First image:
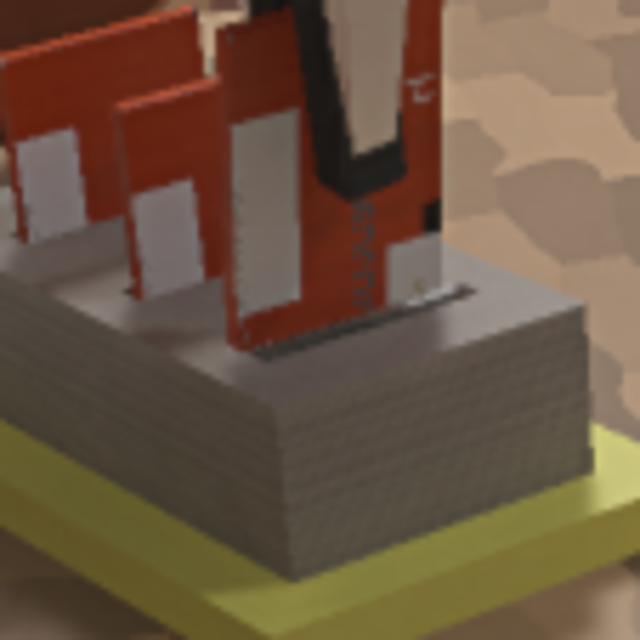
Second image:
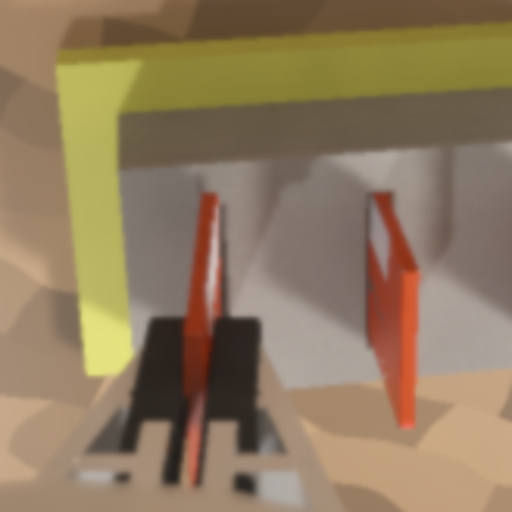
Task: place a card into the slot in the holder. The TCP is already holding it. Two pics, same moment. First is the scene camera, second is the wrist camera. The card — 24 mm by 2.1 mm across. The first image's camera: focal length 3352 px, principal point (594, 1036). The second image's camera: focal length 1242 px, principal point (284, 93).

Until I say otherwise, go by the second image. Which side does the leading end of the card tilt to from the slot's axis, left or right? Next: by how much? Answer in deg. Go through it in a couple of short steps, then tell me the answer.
Leading end at (211, 268)
30 mm back along its center line: (197, 410)
If it were straight, that would be at (230, 408)
The difference has a component of 33.1 px left
At about 8.87 px/mm, that's 33.1 / 8.87 = 3.7 mm
Its tail end leans asin(3.7 / 30) = 7° that way, so its leading end points right
Answer: 7 deg right
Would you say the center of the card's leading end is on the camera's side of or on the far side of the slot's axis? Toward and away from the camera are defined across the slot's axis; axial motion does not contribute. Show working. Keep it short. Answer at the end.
The second image: leading end at (211, 268), slot at (214, 285)
The first image: leading end at (335, 318), slot at (364, 321)
Let g be the gap along the axis, d the offset away from the second image's camera, and s the offset to the right in the second image
s ≈ -0.1 mm
In the second image it looks -2.3 mm out along the axis: 0.54 g + 0.84 d = -2.3
In the first image it looks 0.5 mm out along the axis: 0.93 g + 0.22 d + 0.29 s = 0.5
Solving: g = 1.4 mm, d = -3.7 mm
Answer: camera's side
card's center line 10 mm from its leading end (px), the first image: (334, 223)
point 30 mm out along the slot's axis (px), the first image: (337, 19)
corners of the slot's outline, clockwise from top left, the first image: (253, 351), (455, 285), (472, 292), (269, 359)
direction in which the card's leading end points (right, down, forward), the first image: [-0.04, 0.78, 0.63]
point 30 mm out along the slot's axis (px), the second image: (233, 424)
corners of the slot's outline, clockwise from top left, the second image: (200, 208), (221, 206), (227, 358), (208, 359)
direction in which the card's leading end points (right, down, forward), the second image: [0.00, -0.41, 0.91]
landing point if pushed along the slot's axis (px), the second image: (211, 263)
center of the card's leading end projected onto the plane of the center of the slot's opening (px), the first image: (336, 332)
